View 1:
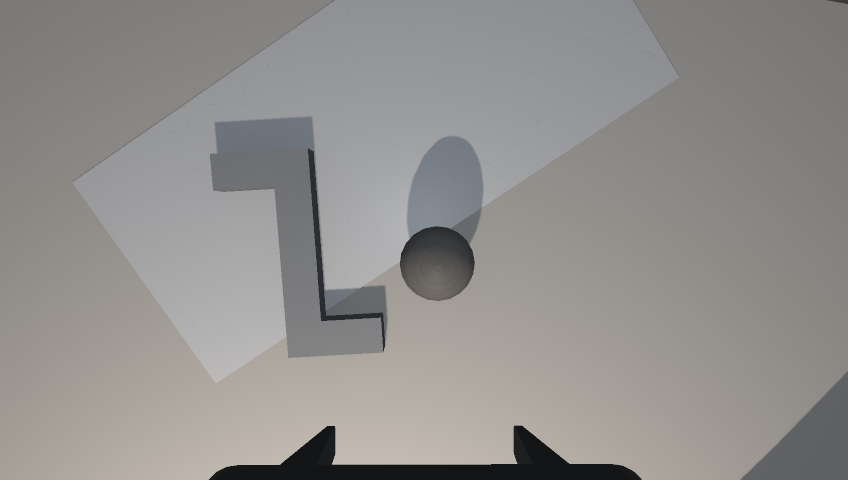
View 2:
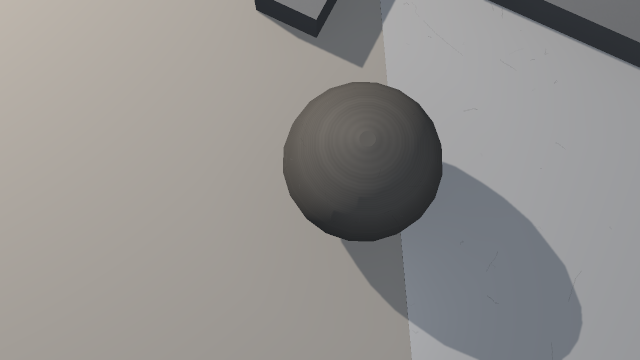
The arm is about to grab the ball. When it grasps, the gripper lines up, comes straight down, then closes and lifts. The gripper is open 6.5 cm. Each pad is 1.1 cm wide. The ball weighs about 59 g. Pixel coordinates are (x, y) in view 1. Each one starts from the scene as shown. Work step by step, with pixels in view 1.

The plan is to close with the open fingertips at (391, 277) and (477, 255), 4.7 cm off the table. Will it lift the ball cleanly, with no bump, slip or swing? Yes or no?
Way in: clear.
The fingers overlap it by 1.0 cm from their tips.
They meet a corner or a slope.
That's too steep for friction to hold.
Answer: No

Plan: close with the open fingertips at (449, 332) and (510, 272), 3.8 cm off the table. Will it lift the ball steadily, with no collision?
Way in: clear.
Between the pads: nothing. They close 1.0 cm to the side of it.
Answer: No.
